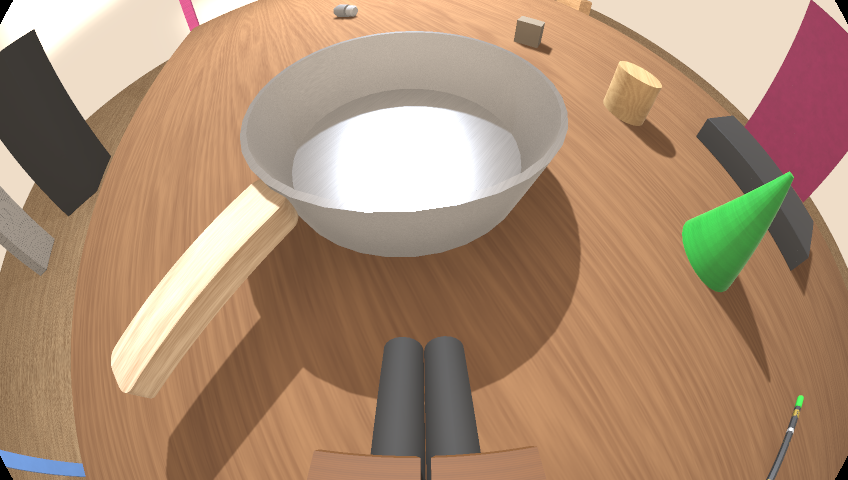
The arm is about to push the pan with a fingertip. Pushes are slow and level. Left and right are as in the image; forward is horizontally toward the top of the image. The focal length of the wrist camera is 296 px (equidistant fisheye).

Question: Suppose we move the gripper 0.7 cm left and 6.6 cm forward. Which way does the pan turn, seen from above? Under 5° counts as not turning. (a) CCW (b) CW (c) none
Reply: c
